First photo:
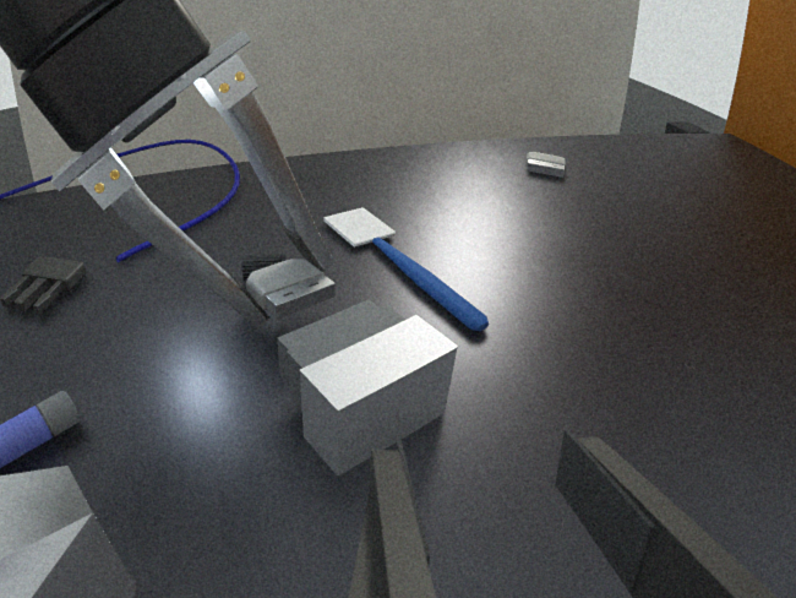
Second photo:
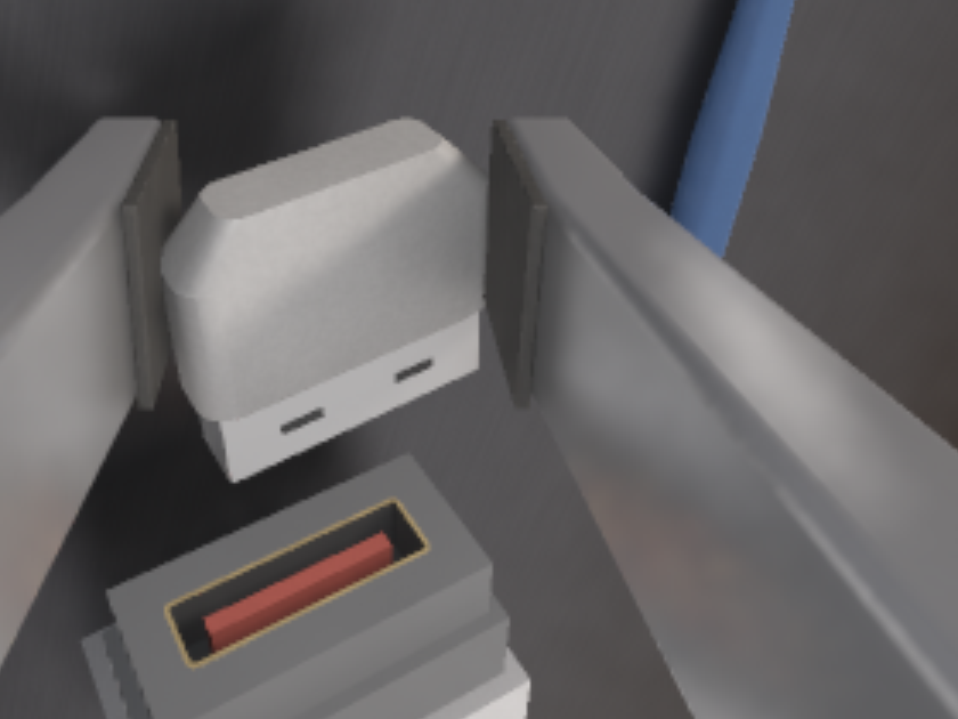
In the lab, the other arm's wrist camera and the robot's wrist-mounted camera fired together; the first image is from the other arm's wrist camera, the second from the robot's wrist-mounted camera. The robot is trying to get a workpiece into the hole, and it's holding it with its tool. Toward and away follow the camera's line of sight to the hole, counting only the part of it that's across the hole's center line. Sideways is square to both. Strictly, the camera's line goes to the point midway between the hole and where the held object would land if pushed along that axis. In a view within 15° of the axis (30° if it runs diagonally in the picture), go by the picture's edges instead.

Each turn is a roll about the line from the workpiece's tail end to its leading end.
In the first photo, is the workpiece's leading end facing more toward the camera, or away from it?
toward

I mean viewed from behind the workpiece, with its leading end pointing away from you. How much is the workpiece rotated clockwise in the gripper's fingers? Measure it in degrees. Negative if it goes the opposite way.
-28.8

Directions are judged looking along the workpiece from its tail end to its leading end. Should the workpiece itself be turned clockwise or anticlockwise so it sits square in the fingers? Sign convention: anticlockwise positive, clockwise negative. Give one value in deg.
-28.8

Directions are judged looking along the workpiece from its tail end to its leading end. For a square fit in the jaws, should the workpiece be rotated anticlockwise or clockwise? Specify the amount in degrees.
clockwise, 28.8 deg

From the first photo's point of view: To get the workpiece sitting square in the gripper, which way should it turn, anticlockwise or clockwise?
anticlockwise
